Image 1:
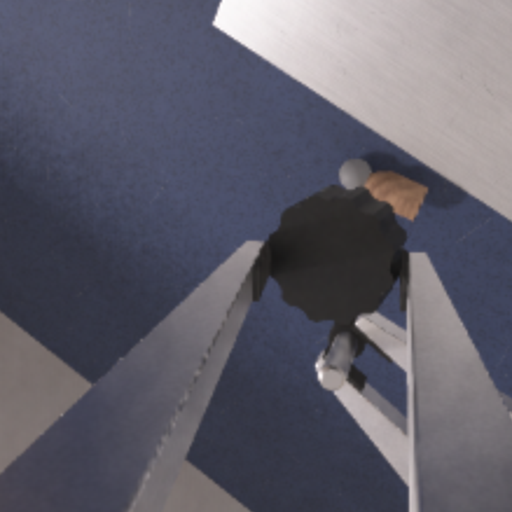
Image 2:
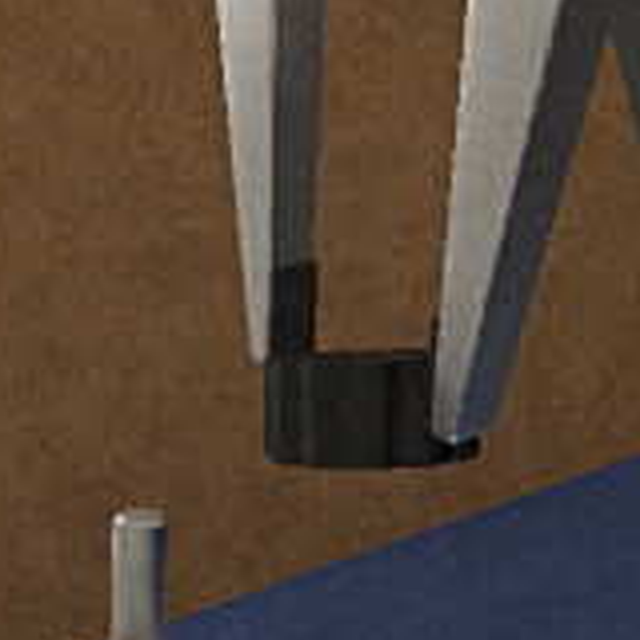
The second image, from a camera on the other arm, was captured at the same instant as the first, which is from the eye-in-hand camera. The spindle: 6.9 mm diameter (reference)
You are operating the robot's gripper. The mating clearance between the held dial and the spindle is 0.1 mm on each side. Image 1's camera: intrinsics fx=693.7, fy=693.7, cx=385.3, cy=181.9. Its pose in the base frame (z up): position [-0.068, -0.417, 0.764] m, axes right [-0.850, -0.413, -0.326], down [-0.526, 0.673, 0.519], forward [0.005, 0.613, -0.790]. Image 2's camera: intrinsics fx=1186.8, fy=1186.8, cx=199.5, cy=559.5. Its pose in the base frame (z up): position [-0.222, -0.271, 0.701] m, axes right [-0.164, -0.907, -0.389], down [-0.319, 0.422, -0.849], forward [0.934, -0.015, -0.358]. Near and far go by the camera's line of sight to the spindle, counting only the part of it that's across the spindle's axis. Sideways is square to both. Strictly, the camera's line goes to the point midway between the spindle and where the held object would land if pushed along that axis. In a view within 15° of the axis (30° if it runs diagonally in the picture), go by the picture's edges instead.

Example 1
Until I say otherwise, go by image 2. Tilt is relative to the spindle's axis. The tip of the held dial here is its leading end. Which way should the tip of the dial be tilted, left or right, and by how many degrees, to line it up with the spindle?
Left, 5 degrees
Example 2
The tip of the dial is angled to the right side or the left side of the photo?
It is angled to the right side.
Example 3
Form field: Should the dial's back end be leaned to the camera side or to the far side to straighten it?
The back end should be leaned 6° to the camera side.
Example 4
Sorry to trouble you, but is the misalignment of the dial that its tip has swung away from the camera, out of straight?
No
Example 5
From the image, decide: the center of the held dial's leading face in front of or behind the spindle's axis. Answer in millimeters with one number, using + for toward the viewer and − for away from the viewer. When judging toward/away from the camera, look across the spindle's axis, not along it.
-22
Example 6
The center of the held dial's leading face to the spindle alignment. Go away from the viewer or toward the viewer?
Toward
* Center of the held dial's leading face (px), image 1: (347, 245)
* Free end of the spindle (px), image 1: (331, 379)
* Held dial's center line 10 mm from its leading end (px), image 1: (334, 256)
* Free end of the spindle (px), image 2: (141, 514)
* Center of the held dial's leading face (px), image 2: (371, 454)
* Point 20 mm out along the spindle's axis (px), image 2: (145, 353)
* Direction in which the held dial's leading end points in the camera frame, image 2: [0.04, 0.97, 0.22]
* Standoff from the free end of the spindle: 4 mm
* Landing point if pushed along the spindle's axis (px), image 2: (369, 482)
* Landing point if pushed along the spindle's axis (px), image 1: (350, 240)
